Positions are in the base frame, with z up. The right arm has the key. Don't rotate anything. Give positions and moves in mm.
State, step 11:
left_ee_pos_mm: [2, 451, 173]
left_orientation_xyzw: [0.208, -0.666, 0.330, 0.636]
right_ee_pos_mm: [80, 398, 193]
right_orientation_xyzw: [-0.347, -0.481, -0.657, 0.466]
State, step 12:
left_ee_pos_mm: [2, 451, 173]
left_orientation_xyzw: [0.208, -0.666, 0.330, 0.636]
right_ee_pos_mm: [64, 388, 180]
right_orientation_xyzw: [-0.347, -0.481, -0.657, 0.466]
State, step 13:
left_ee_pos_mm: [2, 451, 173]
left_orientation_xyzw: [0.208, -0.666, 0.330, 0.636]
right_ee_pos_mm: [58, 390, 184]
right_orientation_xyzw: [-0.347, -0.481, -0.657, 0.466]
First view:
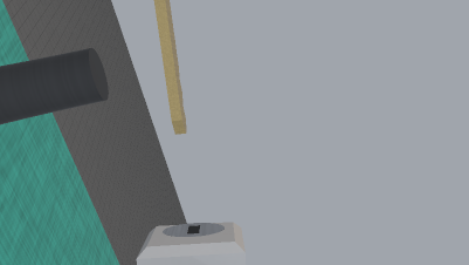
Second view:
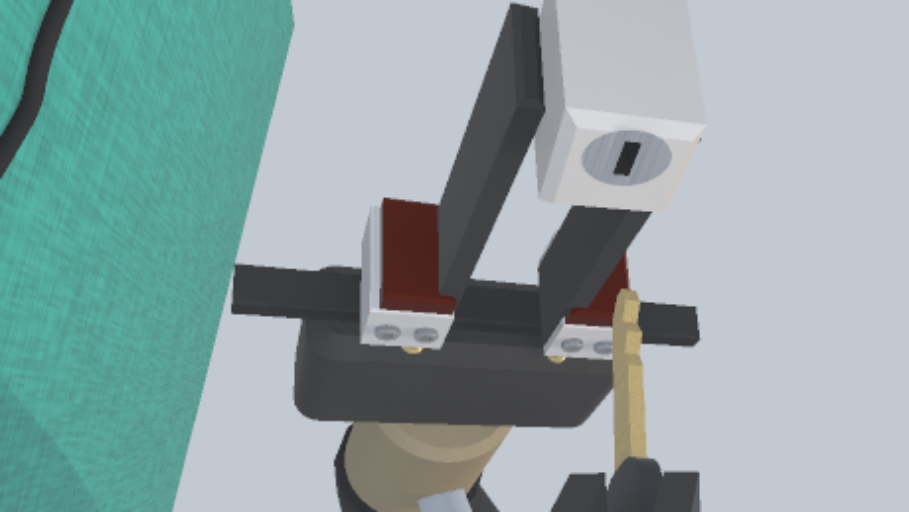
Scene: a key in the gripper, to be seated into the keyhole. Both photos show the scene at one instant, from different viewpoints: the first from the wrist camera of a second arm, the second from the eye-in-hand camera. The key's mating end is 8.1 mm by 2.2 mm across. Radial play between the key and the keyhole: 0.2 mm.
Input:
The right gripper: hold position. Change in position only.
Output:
[0, 0, 0]
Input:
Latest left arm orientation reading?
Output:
[0.208, -0.666, 0.330, 0.636]
